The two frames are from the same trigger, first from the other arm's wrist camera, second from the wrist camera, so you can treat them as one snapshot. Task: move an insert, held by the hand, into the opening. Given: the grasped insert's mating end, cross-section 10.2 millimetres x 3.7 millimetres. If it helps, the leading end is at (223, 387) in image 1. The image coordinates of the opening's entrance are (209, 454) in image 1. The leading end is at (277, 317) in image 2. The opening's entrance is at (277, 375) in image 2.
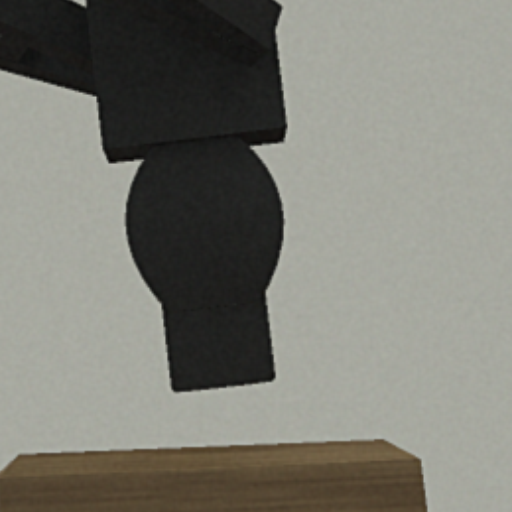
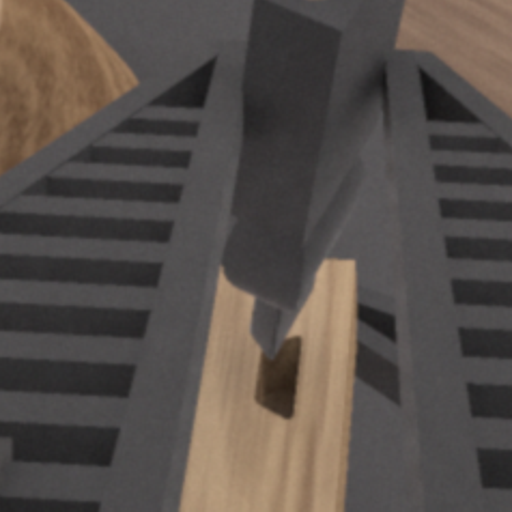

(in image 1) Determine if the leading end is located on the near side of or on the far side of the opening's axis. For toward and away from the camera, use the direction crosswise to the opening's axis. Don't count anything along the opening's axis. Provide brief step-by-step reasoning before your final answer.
Image 1: leading end at (223, 387), opening at (209, 454)
Image 2: leading end at (277, 317), opening at (277, 375)
Let g be the gap along the axis, d the offset away from image 1's camera, and s the offset to the right in image 1
s ≈ 2.0 mm
In image 1 it looks 6.3 mm out along the axis: 0.99 g - 0.15 d = 6.3
In image 2 it looks 0.3 mm across the axis (right is positive): -0.88 d + 0.47 s = 0.3
Solving: g = 6.5 mm, d = 0.7 mm
Answer: far side
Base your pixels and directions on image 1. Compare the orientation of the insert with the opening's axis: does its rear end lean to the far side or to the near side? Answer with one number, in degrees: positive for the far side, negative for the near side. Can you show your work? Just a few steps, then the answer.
Leading end at (223, 387)
30 mm back along its center line: (188, 85)
If it were straight, that would be at (195, 100)
The difference has a component of 20.0 px to the near side
At about 3.93 px/mm, that's 20.0 / 3.93 = 5.1 mm
Its rear end leans asin(5.1 / 30) = 10° that way, so its leading end points to the far side
Answer: -10
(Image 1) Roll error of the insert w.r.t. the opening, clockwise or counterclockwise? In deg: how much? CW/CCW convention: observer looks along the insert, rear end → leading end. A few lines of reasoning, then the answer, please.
Across its leading end, its midline runs from (175, 393) to (272, 381)
Matched to the opening, that would run from (177, 392) to (269, 382)
So it's rolled about 20° clockwise
Answer: 20° clockwise
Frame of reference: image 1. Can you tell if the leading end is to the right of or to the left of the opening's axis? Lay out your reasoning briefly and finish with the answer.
Leading end at (223, 387), opening at (209, 454)
Gap along the axis ≈ 6.5 mm
Pushed straight in, it lands at (230, 453)
Its miss has a component of 20.5 px right
Scale that way ≈ 10.41 px/mm
Offset = 20.5 / 10.41 = 2.0 mm
Answer: right
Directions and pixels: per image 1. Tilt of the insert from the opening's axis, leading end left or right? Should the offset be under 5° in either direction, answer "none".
none
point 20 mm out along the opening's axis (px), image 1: (190, 254)
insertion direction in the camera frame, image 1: [0.09, 0.97, -0.23]
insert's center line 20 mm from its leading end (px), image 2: (300, 191)
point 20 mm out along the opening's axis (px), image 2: (270, 240)
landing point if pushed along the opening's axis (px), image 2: (279, 359)
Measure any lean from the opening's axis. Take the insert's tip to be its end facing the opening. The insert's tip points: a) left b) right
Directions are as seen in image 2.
a
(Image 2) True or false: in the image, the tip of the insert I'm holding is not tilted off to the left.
False
